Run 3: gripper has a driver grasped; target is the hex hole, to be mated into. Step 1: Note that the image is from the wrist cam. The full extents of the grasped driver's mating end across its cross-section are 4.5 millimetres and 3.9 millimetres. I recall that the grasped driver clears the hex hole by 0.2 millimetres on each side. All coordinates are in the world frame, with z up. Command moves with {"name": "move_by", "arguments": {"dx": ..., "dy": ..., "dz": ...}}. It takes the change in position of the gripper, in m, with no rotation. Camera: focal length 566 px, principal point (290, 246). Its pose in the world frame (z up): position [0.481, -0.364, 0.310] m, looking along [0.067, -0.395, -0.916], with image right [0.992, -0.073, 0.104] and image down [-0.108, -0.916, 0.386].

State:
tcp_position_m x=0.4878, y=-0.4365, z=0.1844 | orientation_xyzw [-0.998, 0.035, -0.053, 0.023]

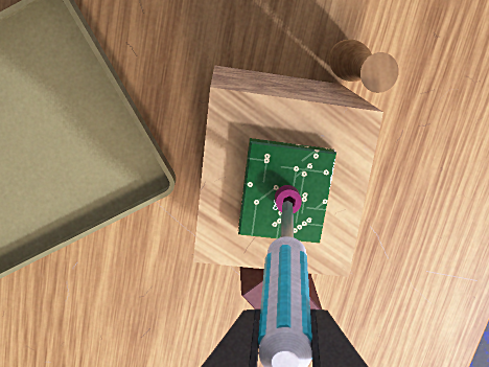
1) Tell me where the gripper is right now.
x=0.4878, y=-0.4365, z=0.1844

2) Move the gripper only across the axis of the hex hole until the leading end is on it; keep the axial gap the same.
{"name": "move_by", "arguments": {"dx": 0.0011, "dy": -0.0006, "dz": 0.0000}}
